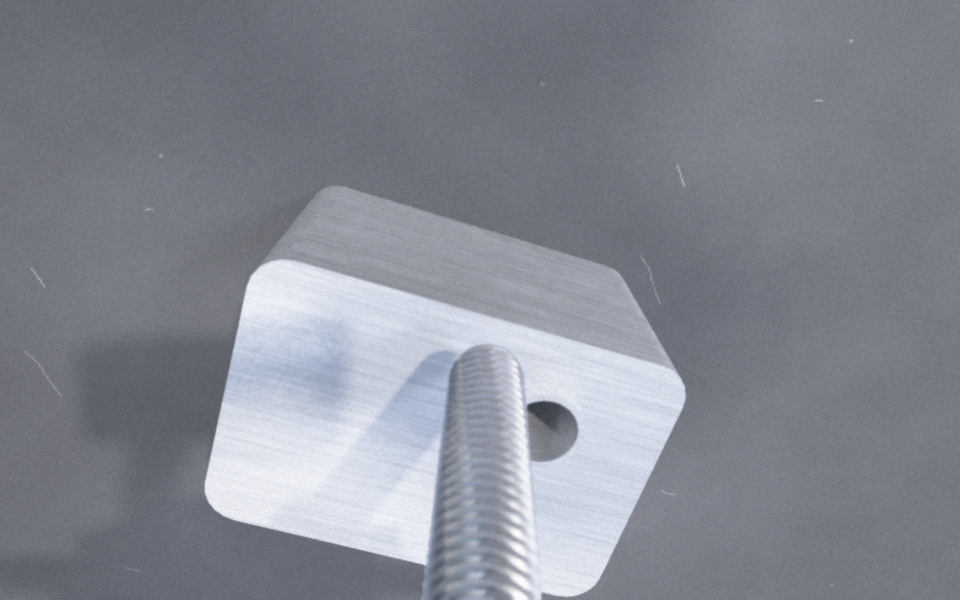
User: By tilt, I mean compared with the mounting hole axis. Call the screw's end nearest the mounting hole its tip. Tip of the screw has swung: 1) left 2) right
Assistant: 2
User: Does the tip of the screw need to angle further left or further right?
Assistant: Further left
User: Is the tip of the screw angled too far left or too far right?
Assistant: Too far right
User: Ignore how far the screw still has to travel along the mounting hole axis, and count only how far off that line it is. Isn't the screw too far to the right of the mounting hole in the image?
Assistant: No
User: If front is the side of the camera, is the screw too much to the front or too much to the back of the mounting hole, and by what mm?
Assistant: Too much to the front, 19 mm.
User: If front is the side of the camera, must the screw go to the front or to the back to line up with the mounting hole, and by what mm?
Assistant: To the back, 19 mm.
